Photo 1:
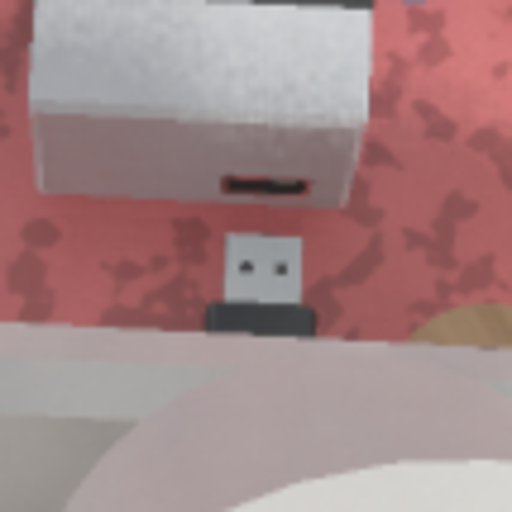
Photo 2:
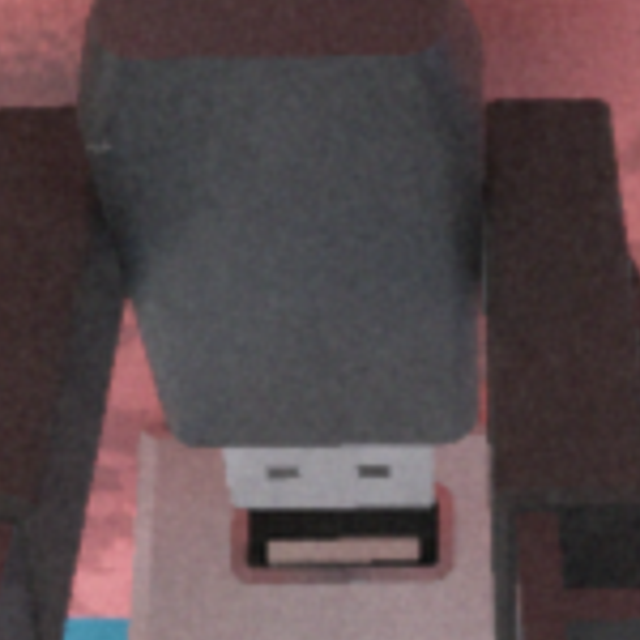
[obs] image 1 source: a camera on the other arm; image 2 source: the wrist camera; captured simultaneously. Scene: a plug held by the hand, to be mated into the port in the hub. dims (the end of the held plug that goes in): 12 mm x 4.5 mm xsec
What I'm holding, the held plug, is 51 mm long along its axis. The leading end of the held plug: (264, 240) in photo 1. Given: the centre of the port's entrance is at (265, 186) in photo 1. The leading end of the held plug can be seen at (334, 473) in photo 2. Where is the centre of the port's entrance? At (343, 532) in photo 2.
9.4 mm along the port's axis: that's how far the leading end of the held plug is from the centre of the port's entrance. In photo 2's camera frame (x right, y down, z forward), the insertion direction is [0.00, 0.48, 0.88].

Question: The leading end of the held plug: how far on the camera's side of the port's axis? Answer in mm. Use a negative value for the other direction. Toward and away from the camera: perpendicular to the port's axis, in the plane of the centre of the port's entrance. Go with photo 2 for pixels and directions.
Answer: -0.2

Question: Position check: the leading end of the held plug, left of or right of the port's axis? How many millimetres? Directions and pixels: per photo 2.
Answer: 0.0 mm
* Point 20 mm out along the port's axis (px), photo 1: (261, 302)
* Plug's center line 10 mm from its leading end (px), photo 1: (261, 299)
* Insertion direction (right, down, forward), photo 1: [0.05, -0.97, 0.24]
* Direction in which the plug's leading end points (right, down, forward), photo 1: [0.06, -0.97, 0.24]
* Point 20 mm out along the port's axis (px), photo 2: (324, 402)
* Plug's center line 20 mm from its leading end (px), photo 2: (314, 327)
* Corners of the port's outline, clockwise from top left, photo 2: (247, 499), (438, 495), (439, 567), (245, 570)
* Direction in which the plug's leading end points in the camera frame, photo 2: [0.00, 0.47, 0.88]
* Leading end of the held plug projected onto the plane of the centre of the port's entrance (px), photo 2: (342, 530)
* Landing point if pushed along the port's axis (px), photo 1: (266, 186)
